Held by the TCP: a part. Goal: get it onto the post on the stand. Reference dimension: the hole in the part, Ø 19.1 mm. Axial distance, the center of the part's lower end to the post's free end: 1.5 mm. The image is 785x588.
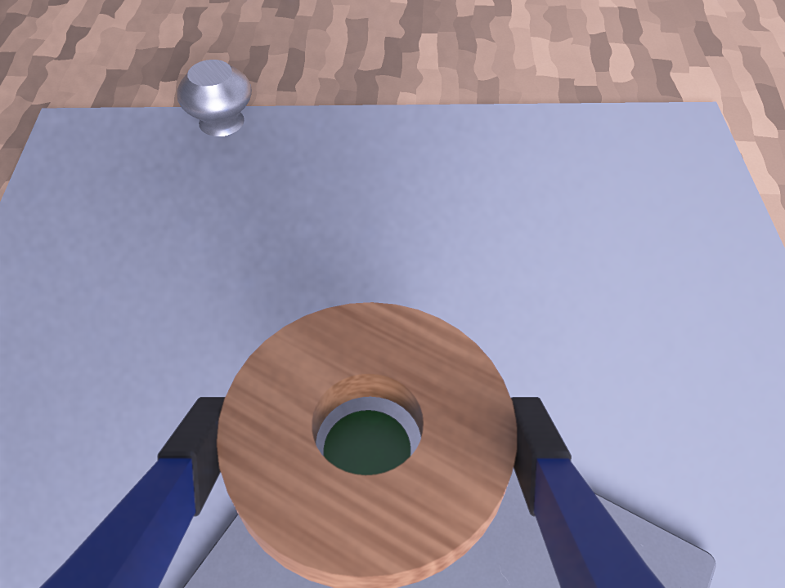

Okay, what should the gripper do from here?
It's lined up and straight, so guide it straight on.
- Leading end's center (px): [368, 443]
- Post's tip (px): [367, 449]
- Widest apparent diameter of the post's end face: 88 px
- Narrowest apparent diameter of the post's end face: 81 px
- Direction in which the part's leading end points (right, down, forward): [0.00, 0.60, 0.80]
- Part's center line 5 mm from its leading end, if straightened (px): [368, 431]
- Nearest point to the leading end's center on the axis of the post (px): [367, 445]
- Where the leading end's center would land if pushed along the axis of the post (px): [368, 447]
